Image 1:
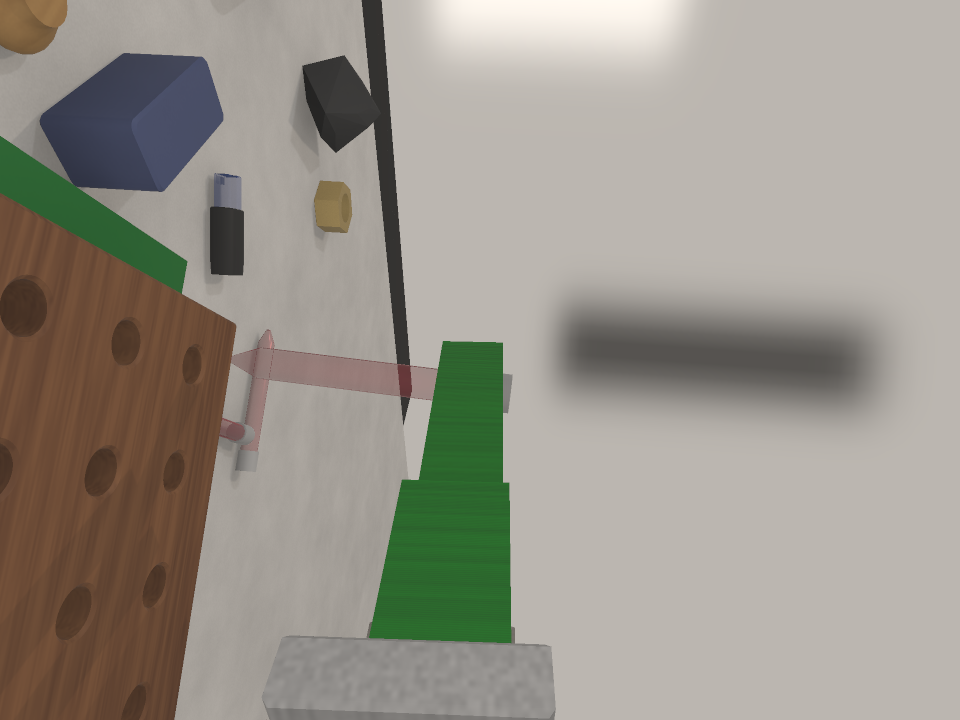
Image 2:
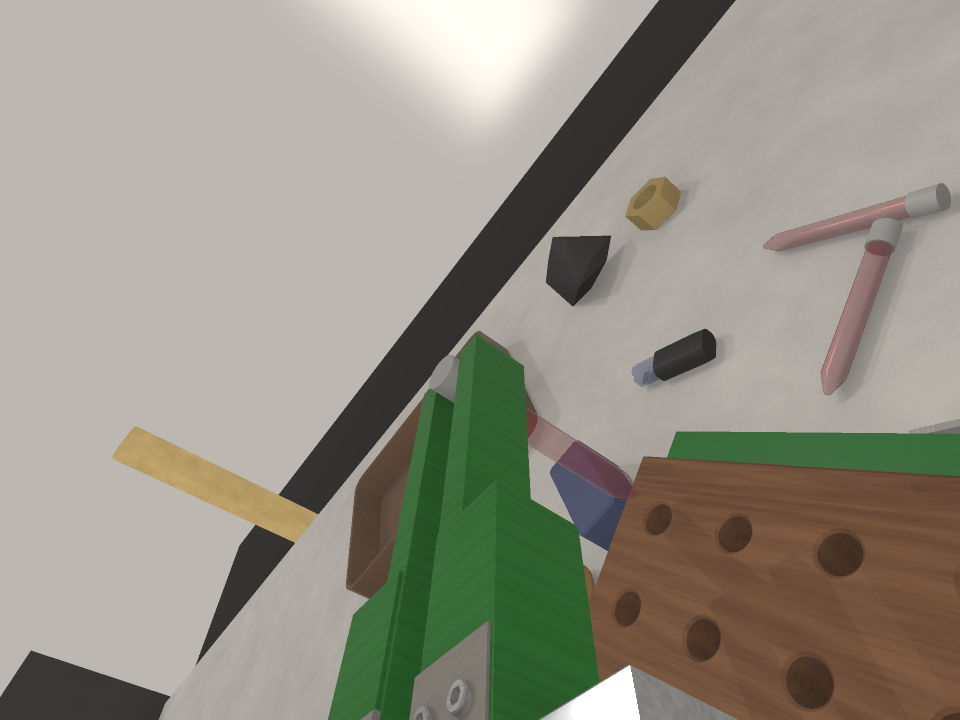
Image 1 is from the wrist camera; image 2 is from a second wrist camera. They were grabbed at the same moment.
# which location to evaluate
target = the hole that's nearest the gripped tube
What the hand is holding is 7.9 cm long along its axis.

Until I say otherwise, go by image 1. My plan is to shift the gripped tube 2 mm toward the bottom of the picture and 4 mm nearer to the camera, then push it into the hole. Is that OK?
No. Swing the gripped tube's tail end 3° toward the top of the picture, pivoting on its tip. Then make that move, and guide it straight in.
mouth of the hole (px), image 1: [194, 365]
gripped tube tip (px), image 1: [232, 359]
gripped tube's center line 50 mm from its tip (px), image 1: [407, 381]
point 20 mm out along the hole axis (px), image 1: [265, 370]
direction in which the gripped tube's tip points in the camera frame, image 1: [-0.99, -0.12, 0.07]
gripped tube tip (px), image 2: [635, 495]
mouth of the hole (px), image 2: [657, 518]
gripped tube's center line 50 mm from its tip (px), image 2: [520, 421]
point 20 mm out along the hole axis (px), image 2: [612, 490]
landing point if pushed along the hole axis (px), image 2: [653, 506]
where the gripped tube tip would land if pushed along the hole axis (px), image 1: [202, 357]
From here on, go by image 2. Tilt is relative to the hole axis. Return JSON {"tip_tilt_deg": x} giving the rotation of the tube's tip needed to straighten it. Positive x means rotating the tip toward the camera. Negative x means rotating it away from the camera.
{"tip_tilt_deg": 3}
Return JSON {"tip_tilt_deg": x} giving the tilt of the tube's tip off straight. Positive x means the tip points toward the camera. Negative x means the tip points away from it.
{"tip_tilt_deg": -3}
